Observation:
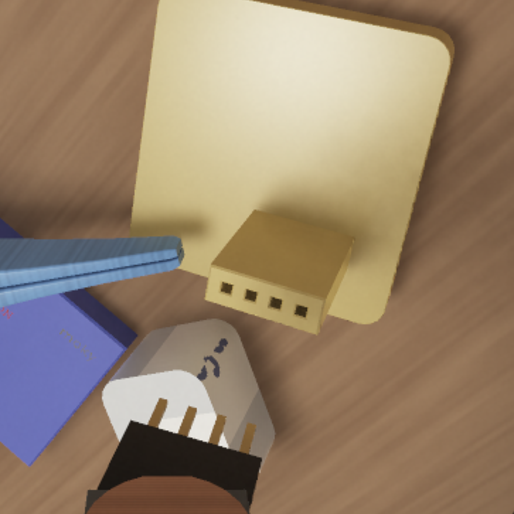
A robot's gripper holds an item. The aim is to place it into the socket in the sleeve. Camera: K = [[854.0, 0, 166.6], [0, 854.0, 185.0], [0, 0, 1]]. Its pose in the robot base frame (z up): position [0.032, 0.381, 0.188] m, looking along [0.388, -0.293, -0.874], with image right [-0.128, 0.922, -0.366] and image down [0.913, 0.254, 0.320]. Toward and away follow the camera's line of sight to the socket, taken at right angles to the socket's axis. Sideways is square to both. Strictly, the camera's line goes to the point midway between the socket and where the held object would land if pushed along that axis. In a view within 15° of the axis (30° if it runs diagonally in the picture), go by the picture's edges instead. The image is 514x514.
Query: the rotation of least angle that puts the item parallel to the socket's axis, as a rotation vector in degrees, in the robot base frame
[6, -3, 0]

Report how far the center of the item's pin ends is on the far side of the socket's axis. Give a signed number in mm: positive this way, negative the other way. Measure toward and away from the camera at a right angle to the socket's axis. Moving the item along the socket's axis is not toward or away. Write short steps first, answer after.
Leading end at [206, 414], socket at [263, 300]
Gap along the axis ≈ 30.3 mm
Pushed straight in, it lands at [256, 329]
Its miss has a component of 28.8 px farther from the camera
Scale that way ≈ 4.34 px/mm
Offset = 28.8 / 4.34 = 6.6 mm
Answer: +6.6

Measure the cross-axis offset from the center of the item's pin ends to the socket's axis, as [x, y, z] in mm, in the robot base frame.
[-6.9, 0.1, 0.0]

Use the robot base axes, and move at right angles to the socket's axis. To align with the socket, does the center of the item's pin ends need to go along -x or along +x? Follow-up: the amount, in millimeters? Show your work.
Move right ≈ -1.9 mm, along [0.29, 0.96, 0.00]
Move farther from the camera ≈ -6.6 mm, along [0.96, -0.29, 0.00]
x: -1.9 × 0.29 + -6.6 × 0.96 = -6.9 mm
Answer: -x, 6.9 mm

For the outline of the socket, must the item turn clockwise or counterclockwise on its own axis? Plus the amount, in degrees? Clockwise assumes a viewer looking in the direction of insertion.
0°

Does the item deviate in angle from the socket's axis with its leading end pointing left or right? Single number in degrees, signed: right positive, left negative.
-7
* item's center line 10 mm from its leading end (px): [192, 454]
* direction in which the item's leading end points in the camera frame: [0.27, -0.39, 0.88]
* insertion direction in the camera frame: [0.37, -0.32, 0.87]
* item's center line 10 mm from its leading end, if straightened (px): [186, 449]
